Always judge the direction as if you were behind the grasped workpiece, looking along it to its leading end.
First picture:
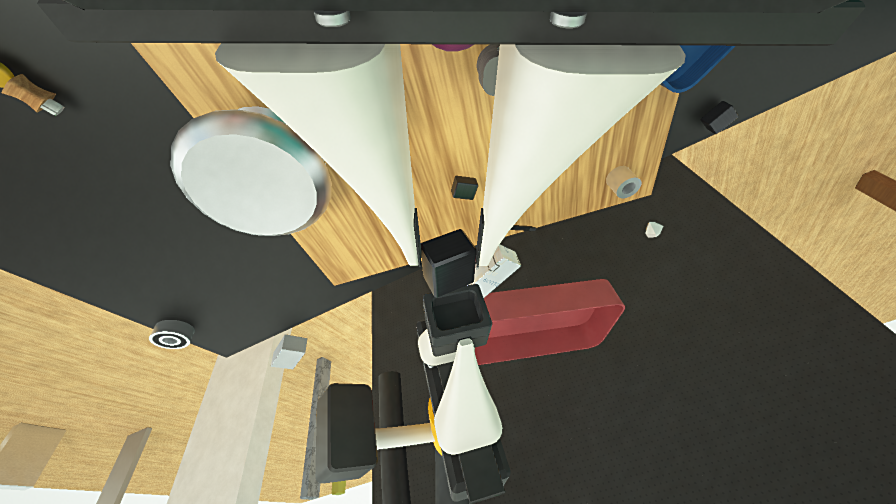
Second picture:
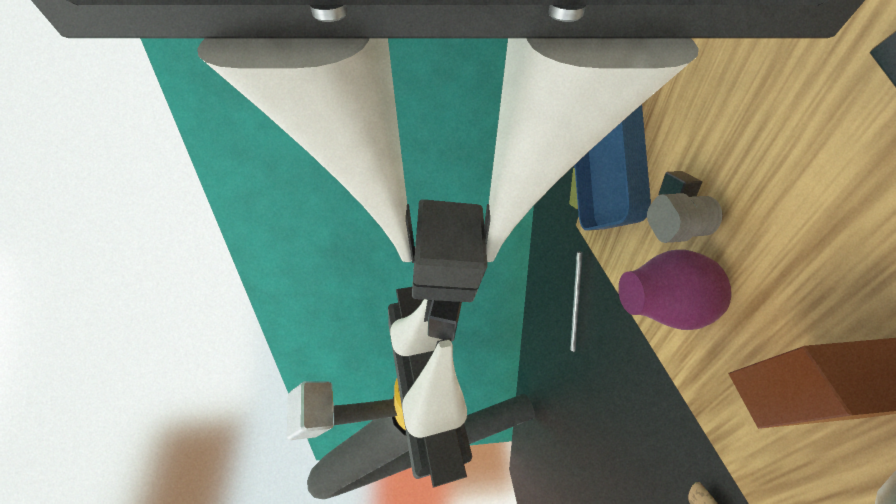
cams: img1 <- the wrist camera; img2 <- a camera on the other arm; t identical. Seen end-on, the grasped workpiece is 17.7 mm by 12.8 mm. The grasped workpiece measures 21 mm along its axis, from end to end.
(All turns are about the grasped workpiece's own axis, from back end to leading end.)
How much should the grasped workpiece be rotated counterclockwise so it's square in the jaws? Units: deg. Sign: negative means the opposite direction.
-26
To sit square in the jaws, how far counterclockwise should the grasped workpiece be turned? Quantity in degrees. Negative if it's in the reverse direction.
-26
